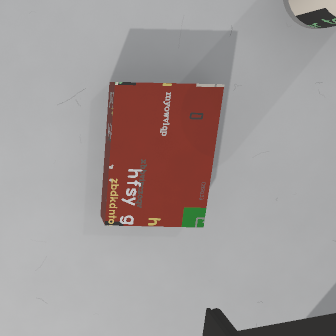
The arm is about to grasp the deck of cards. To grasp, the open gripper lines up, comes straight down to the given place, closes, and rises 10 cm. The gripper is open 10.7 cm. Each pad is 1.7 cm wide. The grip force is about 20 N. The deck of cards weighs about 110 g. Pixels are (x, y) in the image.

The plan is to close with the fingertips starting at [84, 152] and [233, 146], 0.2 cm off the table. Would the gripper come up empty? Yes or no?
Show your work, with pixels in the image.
Way in: clear.
The fingers overlap it by 1.8 cm from their tips.
Width at the pads: 7.0 cm
Once gripped, the pads press on it head-on.
Weight: about 110 g
Center of mass: [157, 155], 0.3 cm horizontally from the middle of where it's gripped
The pads can hold that.
Answer: No
